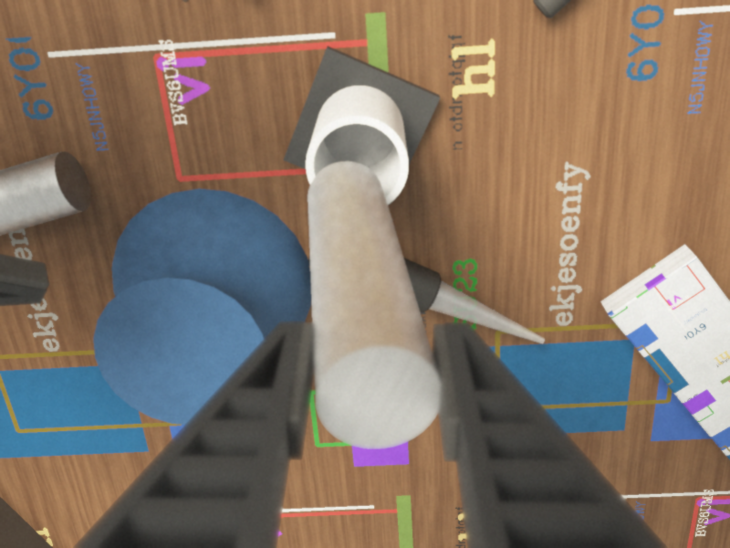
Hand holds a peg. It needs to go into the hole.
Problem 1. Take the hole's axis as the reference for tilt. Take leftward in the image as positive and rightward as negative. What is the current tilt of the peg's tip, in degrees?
6°

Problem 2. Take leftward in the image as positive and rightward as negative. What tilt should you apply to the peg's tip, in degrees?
-6°

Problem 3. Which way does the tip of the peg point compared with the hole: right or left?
Left

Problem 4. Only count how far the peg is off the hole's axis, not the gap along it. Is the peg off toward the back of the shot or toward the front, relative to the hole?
Toward the back

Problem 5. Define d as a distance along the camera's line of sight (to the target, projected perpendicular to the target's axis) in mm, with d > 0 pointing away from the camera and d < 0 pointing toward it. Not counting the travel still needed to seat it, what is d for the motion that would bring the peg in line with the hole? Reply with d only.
-6

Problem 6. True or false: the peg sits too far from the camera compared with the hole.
True

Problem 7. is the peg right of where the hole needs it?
no
